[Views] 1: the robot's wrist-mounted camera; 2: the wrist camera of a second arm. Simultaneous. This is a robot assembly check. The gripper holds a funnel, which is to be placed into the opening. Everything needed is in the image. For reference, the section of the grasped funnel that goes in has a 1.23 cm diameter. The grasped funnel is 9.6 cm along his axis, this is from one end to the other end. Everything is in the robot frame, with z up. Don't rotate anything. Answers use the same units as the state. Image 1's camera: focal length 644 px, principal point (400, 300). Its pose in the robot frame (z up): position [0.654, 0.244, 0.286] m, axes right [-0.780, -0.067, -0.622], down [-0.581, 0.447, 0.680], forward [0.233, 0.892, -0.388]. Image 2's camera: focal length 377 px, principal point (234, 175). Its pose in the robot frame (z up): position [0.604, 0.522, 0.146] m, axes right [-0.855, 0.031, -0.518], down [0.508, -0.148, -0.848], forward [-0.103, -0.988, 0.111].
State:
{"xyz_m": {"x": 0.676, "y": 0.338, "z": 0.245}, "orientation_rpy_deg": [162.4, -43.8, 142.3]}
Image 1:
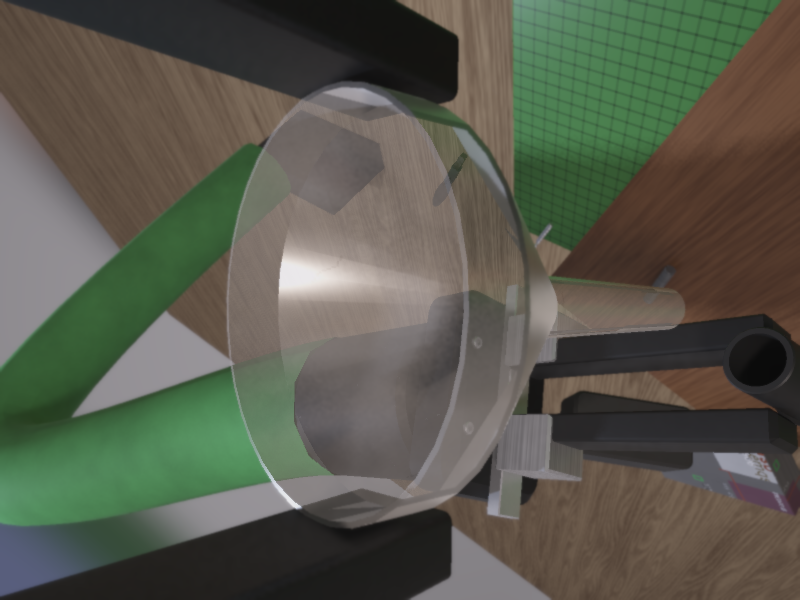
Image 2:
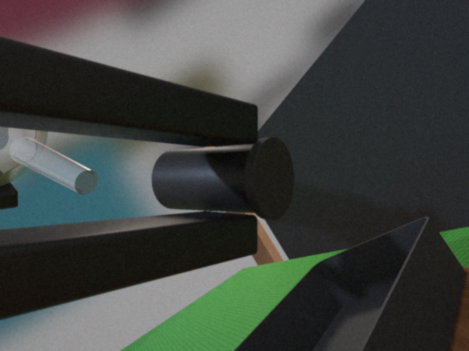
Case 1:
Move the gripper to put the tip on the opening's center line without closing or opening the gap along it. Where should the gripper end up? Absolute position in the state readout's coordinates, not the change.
{"x": 0.674, "y": 0.336, "z": 0.245}
